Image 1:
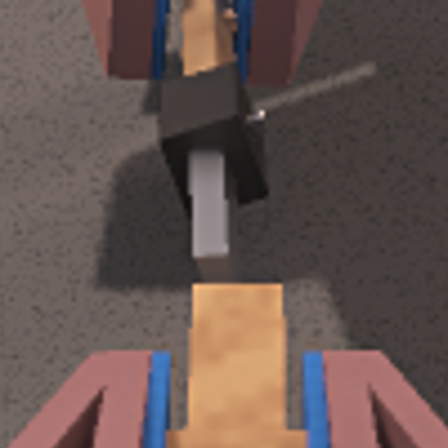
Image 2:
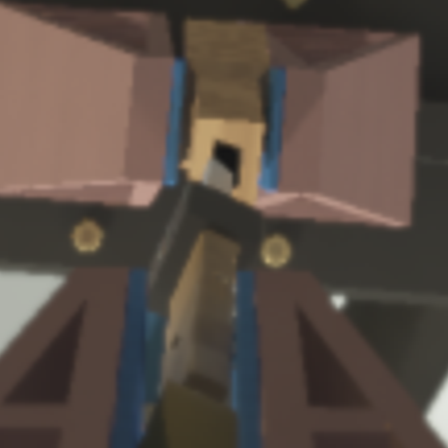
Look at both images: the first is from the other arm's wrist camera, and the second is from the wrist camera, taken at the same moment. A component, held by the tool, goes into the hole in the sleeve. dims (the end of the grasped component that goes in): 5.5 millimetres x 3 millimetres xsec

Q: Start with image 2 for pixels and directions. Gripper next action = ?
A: Swing the component's tail end 3 deg right, pivoting on its tip. Roll it 19 deg counterclockwise, as seen from its tail end. Shift the component 1.6 mm right and 1.0 mm away from the camera. Then push it straight in.
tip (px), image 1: [218, 275]
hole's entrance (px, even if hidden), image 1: [237, 335]
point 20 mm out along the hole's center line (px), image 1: [239, 189]
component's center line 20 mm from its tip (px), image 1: [213, 143]
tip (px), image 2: [212, 185]
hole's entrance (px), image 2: [226, 166]
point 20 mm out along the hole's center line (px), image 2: [230, 233]
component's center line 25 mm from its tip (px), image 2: [203, 276]
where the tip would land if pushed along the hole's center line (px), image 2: [211, 158]
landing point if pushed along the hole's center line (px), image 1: [216, 343]

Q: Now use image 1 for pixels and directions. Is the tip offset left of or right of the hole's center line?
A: left

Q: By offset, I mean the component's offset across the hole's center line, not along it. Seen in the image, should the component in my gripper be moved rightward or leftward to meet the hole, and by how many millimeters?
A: Rightward, 1.7 mm
